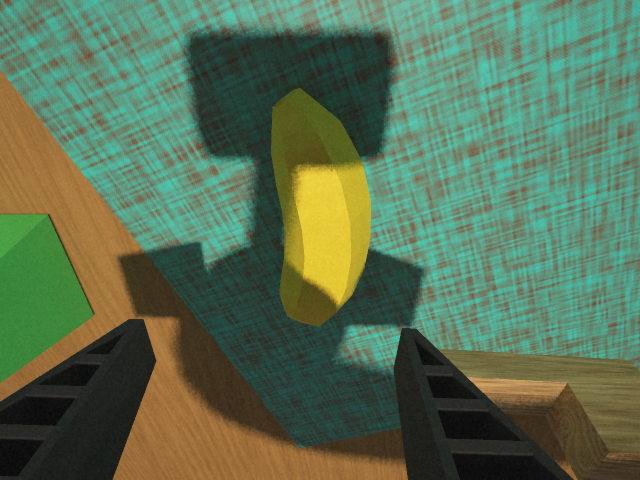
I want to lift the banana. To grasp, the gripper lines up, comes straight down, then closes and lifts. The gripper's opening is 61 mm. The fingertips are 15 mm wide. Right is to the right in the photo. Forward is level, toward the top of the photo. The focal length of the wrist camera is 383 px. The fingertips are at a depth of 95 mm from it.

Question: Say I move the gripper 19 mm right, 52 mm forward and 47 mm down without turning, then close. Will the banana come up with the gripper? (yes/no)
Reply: no

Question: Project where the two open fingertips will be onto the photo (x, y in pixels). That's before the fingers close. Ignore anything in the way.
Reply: (238, 77) and (460, 85)

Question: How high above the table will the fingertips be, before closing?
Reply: 13 mm
